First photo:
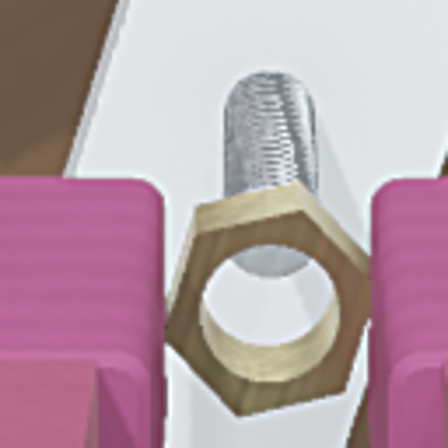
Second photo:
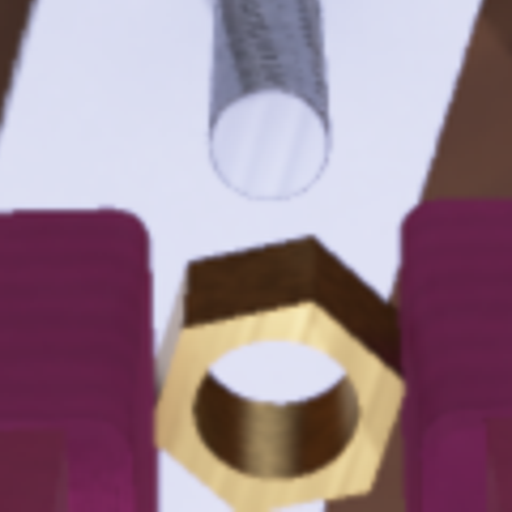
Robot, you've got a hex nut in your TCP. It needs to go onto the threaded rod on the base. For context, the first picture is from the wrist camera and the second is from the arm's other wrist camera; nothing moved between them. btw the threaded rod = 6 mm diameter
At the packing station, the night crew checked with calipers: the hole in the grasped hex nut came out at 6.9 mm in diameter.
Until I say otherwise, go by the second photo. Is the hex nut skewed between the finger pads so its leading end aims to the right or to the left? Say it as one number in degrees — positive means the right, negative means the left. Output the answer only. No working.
1
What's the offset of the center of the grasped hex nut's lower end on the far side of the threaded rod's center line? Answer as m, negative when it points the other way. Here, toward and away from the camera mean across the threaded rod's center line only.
0.0034
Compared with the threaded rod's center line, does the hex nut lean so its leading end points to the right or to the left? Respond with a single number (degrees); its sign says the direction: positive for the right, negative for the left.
1
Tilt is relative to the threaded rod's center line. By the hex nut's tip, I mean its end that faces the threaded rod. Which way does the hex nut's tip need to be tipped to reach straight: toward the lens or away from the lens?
Away from the lens, by 9°.
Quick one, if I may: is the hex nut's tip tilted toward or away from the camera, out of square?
Toward
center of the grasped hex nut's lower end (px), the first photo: (267, 279)
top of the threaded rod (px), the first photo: (270, 233)
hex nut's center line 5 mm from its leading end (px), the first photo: (270, 313)
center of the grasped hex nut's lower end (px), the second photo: (277, 335)
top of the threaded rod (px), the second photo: (269, 145)
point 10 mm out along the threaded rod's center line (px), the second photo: (269, 241)
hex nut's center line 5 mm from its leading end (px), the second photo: (276, 410)
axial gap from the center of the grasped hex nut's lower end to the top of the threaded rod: 0.0120 m
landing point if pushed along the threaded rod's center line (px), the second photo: (276, 212)
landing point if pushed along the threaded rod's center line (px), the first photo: (266, 178)
